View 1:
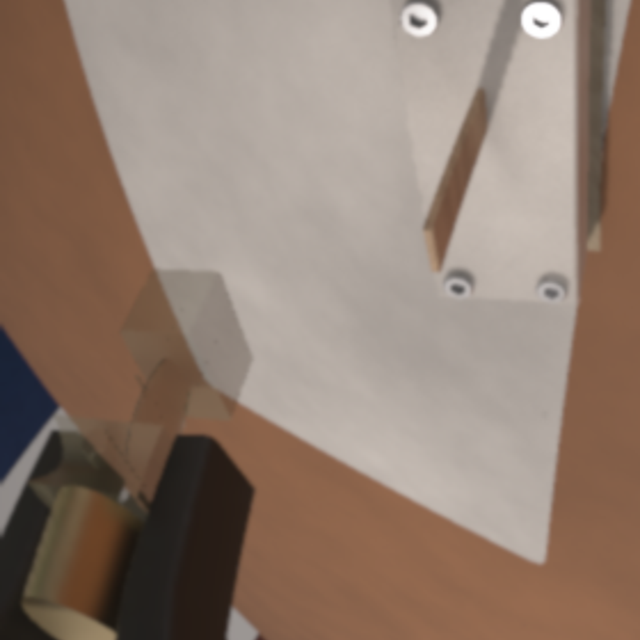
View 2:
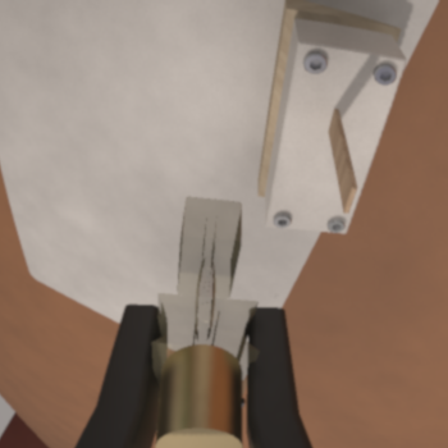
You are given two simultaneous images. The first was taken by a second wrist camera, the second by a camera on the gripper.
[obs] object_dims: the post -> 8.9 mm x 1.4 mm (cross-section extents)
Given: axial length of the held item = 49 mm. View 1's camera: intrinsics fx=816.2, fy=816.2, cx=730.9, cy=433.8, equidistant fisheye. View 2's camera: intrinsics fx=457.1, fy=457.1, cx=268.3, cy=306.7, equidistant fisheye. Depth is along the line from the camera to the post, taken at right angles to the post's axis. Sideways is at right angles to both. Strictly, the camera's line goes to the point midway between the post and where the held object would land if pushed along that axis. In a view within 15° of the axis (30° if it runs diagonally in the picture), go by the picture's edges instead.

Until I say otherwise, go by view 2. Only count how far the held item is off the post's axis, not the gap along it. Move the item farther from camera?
Yes
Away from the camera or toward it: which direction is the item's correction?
Away from the camera.
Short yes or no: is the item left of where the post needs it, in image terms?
Yes
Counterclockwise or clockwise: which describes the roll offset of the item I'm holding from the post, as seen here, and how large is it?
Clockwise, 4°.
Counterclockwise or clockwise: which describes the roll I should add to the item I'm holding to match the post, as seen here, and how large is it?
Counterclockwise, 4°.
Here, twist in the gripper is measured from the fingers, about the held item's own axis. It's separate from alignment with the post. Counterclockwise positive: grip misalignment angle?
-9°
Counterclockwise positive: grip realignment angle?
+9°
